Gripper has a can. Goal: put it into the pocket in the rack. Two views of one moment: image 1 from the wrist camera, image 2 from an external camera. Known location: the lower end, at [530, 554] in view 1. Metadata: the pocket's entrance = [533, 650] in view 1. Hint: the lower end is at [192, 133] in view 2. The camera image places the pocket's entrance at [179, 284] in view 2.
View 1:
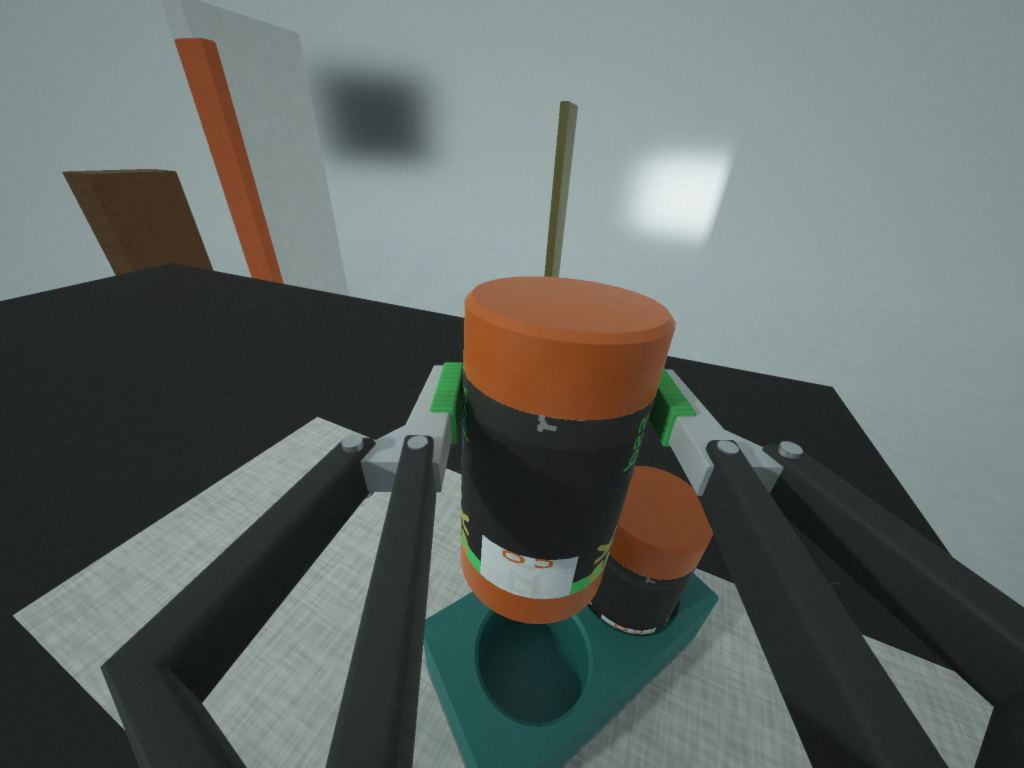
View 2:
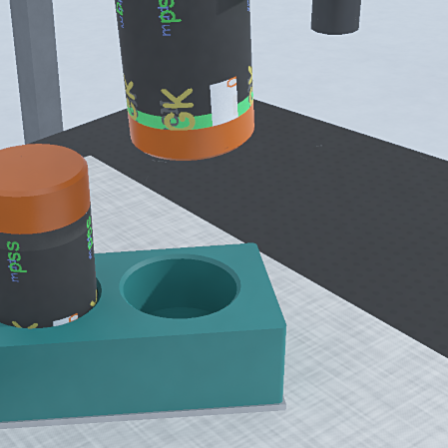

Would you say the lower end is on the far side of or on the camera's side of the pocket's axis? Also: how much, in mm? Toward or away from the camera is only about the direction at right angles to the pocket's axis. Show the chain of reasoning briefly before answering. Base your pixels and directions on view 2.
View 2: lower end at [192, 133], pocket at [179, 284]
View 1: lower end at [530, 554], pocket at [533, 650]
Let g be the gap along the axis, d the offset away from view 2's camera, and s the offset to the right in view 2
s ≈ 7.4 mm
In view 2 it looks 72.6 mm out along the axis: 0.85 g + 0.53 d = 72.6
In view 1 it looks 32.1 mm out along the axis: 0.39 g - 0.7 d - 0.59 s = 32.1
Solving: g = 87.5 mm, d = -3.3 mm
=> 3.3 mm to the camera's side
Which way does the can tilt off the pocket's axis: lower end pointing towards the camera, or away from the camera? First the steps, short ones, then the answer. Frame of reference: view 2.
Lower end at [192, 133]
50 mm back along its center line: [184, 34]
If it were straight, that would be at [191, 31]
The difference has a component of 1.8 px towards the camera
At about 0.65 px/mm, that's 1.8 / 0.65 = 2.8 mm
Its back end leans asin(2.8 / 50) = 3° that way, so its lower end points away from the camera
=> away
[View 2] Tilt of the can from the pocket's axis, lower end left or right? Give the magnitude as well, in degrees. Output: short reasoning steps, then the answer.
Lower end at [192, 133]
50 mm back along its center line: [184, 34]
If it were straight, that would be at [191, 31]
The difference has a component of 6.8 px left
At about 2.21 px/mm, that's 6.8 / 2.21 = 3.1 mm
Its back end leans asin(3.1 / 50) = 4° that way, so its lower end points right
=> 4° right
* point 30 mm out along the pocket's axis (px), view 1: [538, 622]
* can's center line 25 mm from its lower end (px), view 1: [537, 511]
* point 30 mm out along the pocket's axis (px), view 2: [178, 235]
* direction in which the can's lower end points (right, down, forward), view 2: [0.13, 0.84, 0.53]
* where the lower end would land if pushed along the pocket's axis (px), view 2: [193, 287]
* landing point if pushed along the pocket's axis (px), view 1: [519, 650]
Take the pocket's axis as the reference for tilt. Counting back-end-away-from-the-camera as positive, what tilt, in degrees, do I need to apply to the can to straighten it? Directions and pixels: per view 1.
-5 degrees
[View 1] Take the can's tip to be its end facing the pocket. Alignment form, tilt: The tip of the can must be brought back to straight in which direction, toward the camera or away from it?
The tip must be brought back 5° away from the camera.
